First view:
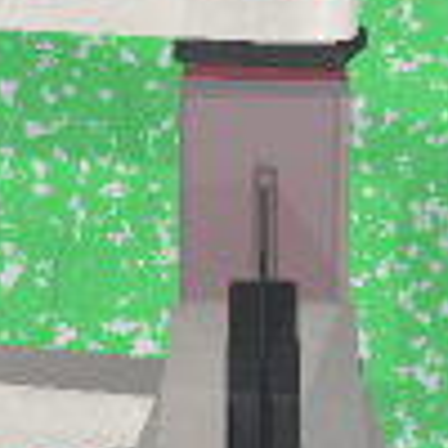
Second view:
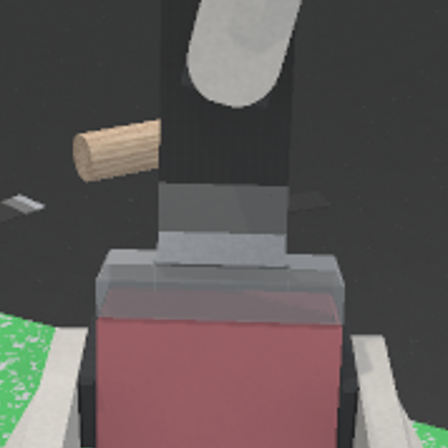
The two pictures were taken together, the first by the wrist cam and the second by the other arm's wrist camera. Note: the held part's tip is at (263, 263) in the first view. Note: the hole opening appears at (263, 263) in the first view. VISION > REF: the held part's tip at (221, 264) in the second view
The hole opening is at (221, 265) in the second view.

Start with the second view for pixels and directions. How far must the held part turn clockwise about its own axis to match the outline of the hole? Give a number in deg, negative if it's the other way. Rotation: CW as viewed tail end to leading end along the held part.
0
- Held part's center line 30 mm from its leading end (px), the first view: (262, 385)
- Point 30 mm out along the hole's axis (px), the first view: (262, 384)
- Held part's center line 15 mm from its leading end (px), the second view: (224, 143)
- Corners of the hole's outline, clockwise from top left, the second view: (154, 261), (288, 265), (288, 268), (153, 264)
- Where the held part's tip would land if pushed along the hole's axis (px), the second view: (221, 265)
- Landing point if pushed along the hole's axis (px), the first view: (263, 263)
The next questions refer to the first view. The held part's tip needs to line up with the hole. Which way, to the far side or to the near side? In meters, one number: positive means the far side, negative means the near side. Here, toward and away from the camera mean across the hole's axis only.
0.000
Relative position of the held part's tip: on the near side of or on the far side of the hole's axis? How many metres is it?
0.000 m
